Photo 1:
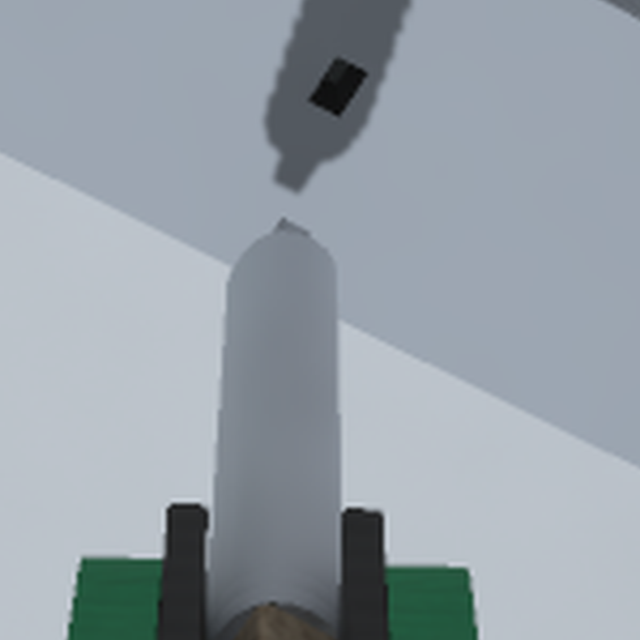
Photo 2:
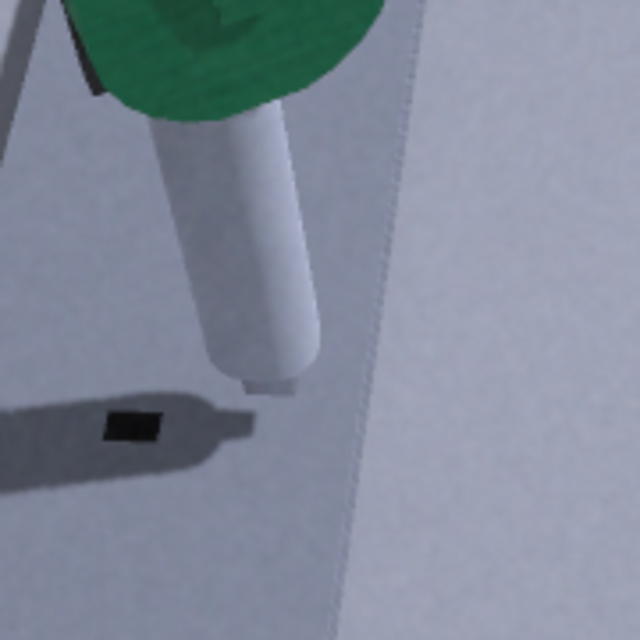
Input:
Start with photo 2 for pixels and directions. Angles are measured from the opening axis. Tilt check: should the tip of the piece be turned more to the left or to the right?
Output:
left
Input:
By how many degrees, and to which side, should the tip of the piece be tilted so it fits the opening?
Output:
2° to the left
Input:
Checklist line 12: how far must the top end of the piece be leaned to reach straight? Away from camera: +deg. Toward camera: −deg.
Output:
2°
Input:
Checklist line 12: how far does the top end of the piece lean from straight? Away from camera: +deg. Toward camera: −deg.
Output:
-2°
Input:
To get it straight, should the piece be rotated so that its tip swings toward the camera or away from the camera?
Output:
Toward the camera
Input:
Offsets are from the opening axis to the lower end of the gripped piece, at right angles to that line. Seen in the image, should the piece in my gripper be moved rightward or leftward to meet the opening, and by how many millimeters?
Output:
Leftward, 10.7 mm
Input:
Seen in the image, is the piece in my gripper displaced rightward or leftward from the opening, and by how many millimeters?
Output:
Rightward, 10.7 mm
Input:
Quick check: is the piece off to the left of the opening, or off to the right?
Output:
It's off to the right.
